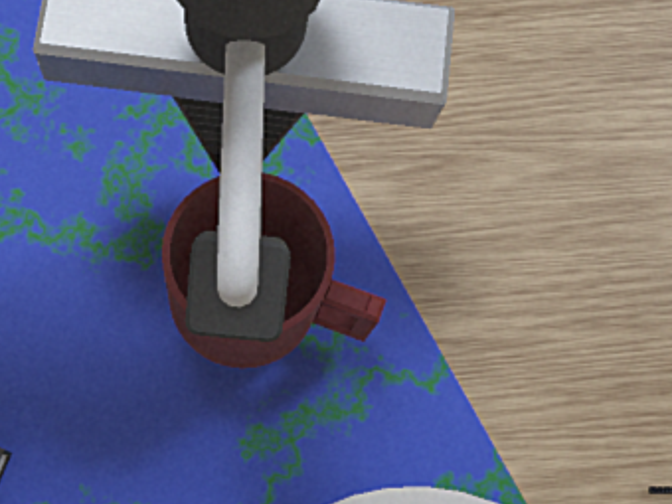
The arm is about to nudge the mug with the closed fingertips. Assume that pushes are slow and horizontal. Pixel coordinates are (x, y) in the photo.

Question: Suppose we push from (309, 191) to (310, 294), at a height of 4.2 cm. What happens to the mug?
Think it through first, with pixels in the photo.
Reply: In the photo, it goes mostly down.
The center of mass is at (256, 283). Projected to the push's height, it's at (257, 278).
The push's line passes right of the center of mass.
Pushing down, right of the center of mass, turns it clockwise.
Answer: It slides, and turns clockwise by about 30° (seen from above).
